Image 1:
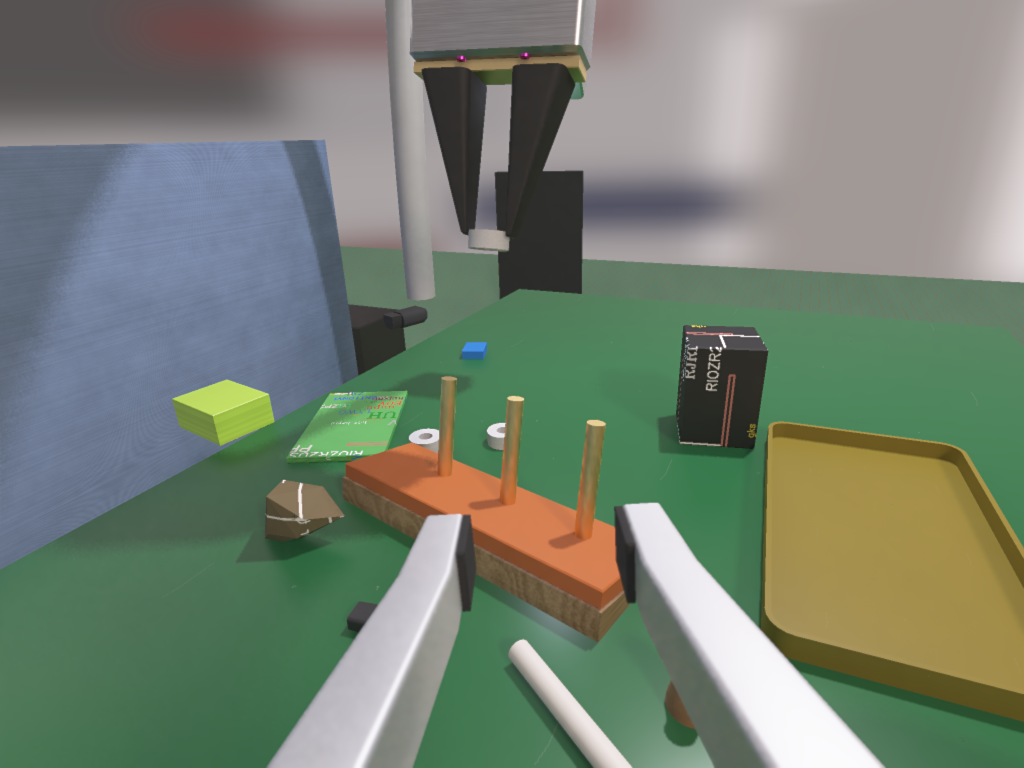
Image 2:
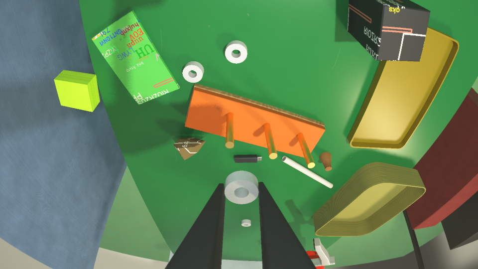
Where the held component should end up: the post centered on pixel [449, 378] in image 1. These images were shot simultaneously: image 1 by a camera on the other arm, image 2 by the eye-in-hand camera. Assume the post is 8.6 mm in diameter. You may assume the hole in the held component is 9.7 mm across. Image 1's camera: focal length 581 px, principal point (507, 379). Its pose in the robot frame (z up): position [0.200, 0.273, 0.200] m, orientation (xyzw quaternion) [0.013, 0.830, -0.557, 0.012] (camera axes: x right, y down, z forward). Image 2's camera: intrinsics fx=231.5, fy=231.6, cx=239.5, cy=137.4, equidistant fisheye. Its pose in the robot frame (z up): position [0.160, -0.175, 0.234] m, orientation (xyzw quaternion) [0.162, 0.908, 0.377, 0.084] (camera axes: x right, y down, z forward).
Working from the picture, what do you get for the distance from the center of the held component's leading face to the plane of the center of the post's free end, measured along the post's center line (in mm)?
70 mm

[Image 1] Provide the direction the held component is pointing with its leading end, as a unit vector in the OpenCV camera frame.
[-0.07, 0.98, 0.16]

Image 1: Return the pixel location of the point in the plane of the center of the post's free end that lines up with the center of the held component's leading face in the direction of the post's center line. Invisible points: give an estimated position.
(480, 373)

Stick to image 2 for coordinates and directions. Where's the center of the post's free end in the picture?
(229, 145)

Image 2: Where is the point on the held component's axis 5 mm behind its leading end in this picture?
(241, 187)

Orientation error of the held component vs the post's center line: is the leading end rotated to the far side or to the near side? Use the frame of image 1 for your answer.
near side

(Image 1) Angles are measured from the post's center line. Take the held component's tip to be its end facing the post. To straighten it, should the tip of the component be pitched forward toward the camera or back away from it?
The tip should be pitched back away from the camera.

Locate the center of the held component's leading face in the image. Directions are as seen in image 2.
(241, 182)

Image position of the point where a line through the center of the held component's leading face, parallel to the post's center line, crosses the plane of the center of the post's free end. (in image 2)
(239, 126)

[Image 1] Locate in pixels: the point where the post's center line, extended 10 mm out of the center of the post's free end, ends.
(450, 360)

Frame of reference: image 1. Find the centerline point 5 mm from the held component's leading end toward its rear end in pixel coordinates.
(488, 240)

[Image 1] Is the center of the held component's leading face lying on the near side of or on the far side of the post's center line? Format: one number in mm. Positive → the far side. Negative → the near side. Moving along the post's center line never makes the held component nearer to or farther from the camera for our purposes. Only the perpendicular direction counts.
+16

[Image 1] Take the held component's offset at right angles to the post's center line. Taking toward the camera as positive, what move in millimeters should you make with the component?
16 mm

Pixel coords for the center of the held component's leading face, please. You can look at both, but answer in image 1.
(488, 249)

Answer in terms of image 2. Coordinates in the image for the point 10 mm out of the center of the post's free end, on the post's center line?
(229, 151)

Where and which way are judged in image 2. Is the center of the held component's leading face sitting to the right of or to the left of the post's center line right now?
right

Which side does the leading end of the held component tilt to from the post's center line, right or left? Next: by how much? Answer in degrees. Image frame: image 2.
right, 2.1 degrees

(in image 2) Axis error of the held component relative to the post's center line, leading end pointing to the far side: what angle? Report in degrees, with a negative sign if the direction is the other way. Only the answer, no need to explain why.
+4.9

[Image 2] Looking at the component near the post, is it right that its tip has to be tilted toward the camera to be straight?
Yes
